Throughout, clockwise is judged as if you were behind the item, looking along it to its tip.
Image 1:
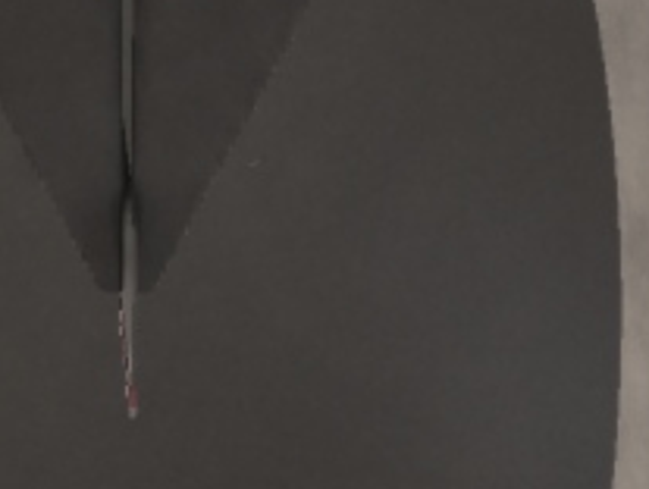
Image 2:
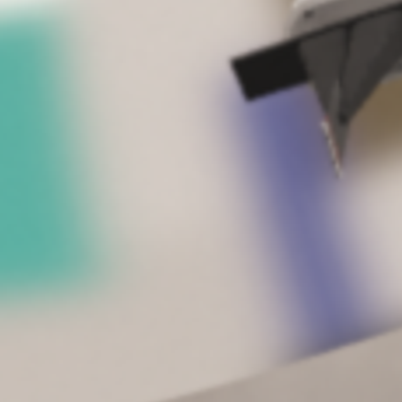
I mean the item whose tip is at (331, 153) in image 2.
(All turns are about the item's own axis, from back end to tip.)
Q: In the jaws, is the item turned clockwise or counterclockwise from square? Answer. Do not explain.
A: counterclockwise

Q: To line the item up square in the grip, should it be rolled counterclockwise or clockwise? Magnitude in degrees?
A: clockwise, 5°
